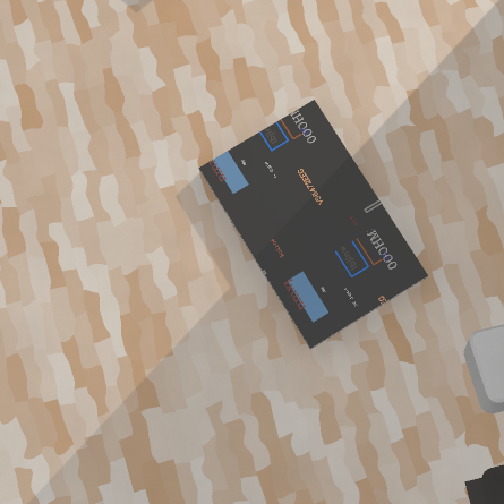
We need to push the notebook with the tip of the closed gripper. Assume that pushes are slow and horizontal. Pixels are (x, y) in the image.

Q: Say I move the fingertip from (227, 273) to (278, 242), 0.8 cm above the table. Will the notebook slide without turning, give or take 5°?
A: Yes.
